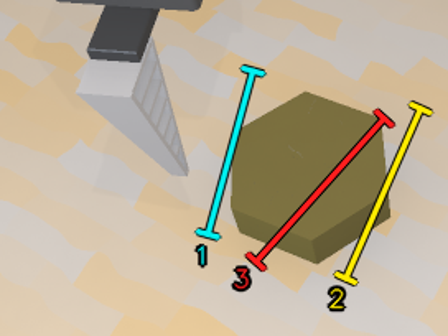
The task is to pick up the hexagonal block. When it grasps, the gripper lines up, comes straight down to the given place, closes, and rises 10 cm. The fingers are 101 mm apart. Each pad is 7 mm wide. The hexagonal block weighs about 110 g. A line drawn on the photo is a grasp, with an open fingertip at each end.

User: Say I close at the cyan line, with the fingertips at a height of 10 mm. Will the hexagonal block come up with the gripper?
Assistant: No
